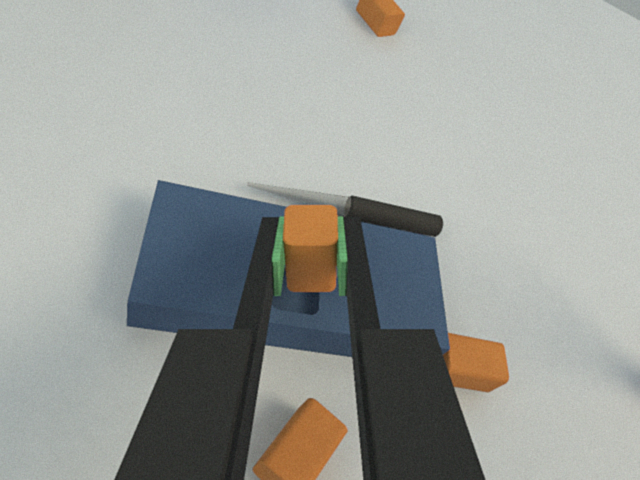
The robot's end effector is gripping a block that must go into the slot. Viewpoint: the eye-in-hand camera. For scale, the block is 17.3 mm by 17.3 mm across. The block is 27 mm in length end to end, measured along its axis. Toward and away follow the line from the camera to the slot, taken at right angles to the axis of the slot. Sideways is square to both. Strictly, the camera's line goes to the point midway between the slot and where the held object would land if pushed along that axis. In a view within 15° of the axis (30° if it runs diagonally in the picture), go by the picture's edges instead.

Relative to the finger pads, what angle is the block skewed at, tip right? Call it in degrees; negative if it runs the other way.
0
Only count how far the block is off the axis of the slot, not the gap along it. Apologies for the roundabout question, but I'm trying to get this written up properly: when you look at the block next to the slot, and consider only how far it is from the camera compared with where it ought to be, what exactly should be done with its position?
Move it closer to the camera
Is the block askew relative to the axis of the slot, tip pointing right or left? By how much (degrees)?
19° right
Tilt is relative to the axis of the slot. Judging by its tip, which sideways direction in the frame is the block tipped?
Right
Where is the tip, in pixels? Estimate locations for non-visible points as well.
(311, 272)
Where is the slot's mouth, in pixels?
(296, 290)
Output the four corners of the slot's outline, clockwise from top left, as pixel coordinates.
(273, 264), (319, 273), (318, 316), (270, 308)
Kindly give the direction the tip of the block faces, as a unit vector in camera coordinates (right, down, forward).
[0.00, 0.64, 0.77]
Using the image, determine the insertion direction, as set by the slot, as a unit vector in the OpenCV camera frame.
[-0.31, 0.53, 0.79]
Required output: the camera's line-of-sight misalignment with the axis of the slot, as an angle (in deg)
32
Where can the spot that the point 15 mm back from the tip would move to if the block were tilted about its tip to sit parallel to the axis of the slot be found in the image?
(324, 251)
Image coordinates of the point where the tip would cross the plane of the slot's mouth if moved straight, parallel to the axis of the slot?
(304, 283)
